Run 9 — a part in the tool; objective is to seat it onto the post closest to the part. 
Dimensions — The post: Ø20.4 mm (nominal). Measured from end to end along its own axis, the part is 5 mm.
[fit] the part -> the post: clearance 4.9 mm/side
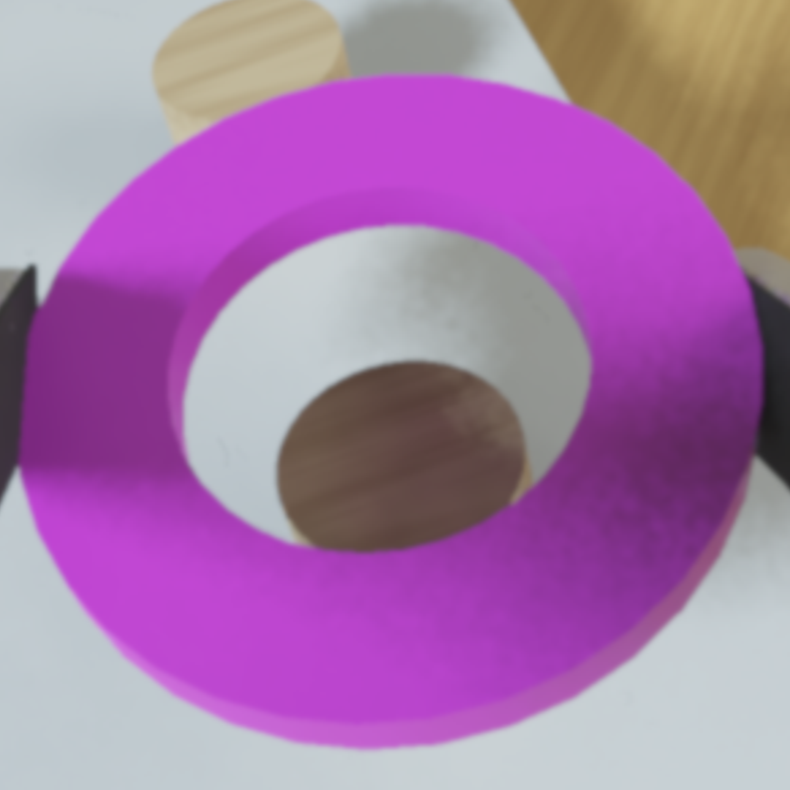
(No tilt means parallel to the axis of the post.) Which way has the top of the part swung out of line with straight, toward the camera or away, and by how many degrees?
Toward the camera, 9°
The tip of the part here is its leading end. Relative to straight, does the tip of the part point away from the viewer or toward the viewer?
away
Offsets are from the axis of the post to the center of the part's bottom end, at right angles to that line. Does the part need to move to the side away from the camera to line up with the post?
Yes
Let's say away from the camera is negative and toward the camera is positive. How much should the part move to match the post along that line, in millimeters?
-4.2 mm
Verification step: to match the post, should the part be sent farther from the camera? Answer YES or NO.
YES
